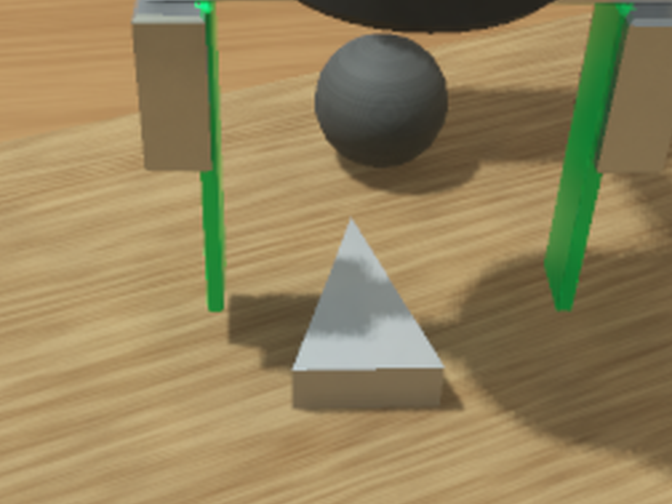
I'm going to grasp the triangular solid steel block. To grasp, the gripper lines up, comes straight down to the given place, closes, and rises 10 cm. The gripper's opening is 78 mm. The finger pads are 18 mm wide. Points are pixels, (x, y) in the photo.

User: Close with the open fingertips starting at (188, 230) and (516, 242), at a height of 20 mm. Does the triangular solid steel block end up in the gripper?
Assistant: No.
